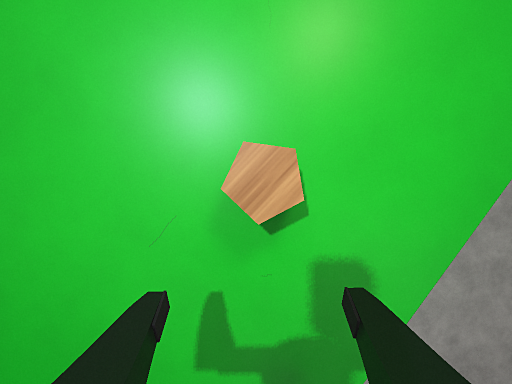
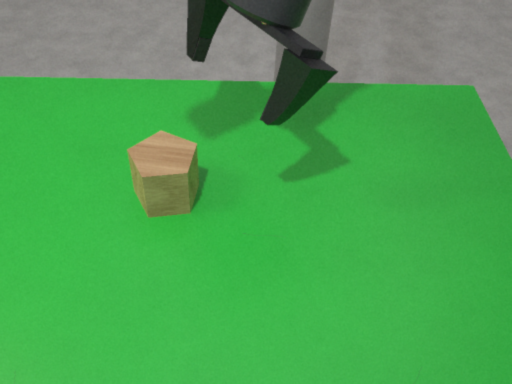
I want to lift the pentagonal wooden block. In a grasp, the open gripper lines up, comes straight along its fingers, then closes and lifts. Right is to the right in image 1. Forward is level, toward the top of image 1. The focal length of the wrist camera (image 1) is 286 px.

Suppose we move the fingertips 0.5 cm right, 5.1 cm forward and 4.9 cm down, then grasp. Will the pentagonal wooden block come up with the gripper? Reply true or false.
true

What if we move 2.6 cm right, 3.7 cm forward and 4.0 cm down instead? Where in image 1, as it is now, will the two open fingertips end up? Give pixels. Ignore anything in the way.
(230, 210) and (366, 208)

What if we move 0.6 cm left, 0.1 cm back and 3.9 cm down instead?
(178, 273) and (313, 270)

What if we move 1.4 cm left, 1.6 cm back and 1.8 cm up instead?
(122, 354) and (322, 350)

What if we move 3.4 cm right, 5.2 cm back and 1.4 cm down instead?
(240, 382) and (395, 379)
